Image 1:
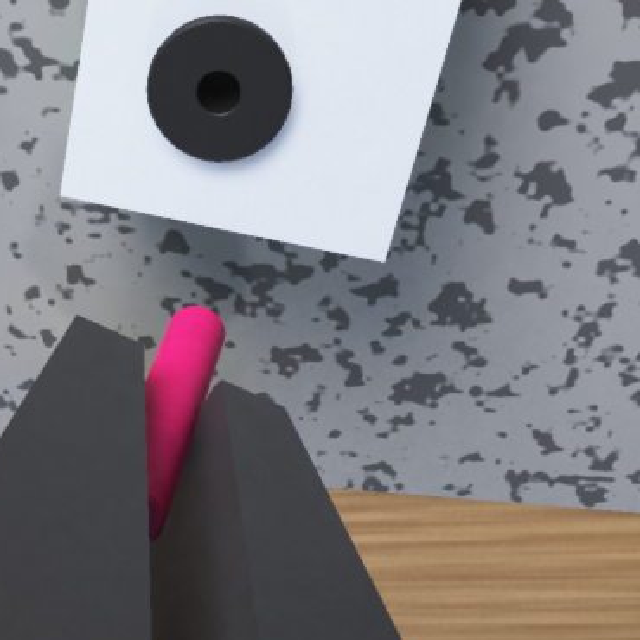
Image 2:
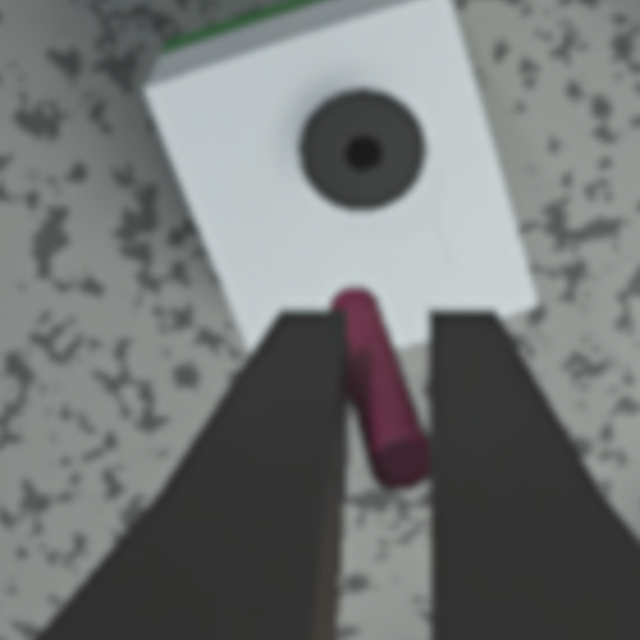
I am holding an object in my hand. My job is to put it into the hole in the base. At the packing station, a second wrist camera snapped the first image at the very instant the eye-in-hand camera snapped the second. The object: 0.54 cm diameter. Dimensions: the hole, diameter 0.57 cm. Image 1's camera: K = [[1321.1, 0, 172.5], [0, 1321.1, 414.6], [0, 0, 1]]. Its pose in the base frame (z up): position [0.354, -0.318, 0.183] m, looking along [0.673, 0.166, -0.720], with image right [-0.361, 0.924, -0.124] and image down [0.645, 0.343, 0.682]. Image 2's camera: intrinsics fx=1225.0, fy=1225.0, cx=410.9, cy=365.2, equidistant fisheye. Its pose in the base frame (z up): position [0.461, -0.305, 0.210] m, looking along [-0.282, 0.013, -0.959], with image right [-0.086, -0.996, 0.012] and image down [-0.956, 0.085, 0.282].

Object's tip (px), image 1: [197, 331]
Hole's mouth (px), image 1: [218, 93]
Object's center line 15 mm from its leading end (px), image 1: [168, 409]
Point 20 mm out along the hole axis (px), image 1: [209, 143]
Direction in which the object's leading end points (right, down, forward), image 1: [0.18, -0.49, 0.85]
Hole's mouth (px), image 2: [362, 153]
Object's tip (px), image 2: [353, 307]
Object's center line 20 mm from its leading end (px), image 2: [381, 398]
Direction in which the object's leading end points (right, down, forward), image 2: [-0.16, -0.44, 0.88]
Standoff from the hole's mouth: 59.5 mm
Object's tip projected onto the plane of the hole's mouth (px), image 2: [339, 130]
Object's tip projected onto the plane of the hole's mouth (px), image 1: [228, 129]

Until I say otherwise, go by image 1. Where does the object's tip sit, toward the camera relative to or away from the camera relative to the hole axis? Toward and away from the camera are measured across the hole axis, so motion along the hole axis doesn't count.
Away

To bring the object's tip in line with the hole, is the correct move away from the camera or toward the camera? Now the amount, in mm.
Toward, 4.6 mm

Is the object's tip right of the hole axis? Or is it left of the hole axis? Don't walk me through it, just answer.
Right

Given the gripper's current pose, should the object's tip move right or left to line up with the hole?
Left

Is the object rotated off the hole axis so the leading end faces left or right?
Right

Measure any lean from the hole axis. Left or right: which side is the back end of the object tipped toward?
Left

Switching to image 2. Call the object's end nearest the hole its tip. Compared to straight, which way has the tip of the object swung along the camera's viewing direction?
Away from the camera

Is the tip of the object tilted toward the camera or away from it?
away
